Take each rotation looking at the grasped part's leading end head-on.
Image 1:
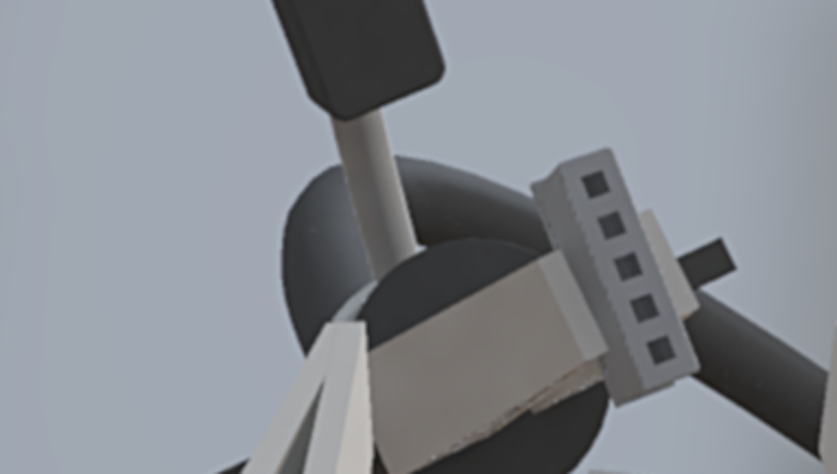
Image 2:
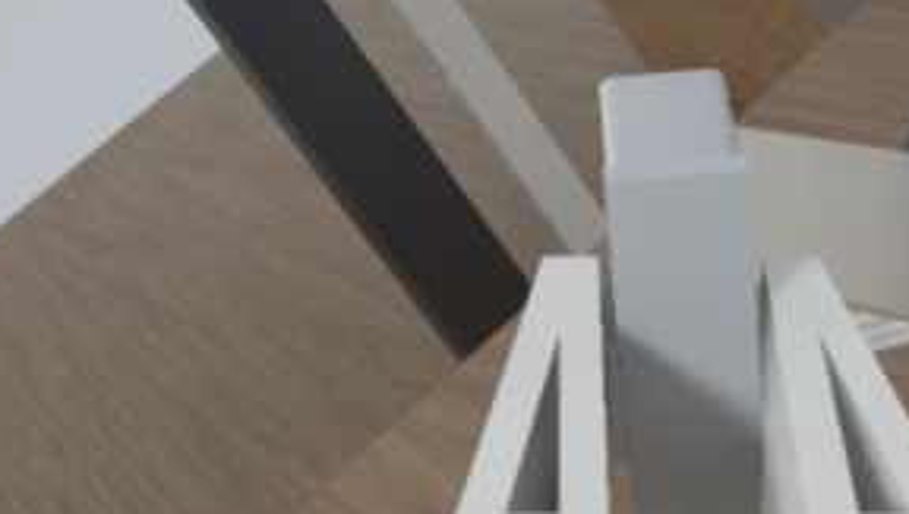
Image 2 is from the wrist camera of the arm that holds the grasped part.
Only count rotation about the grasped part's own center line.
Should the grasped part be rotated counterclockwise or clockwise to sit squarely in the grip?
counterclockwise
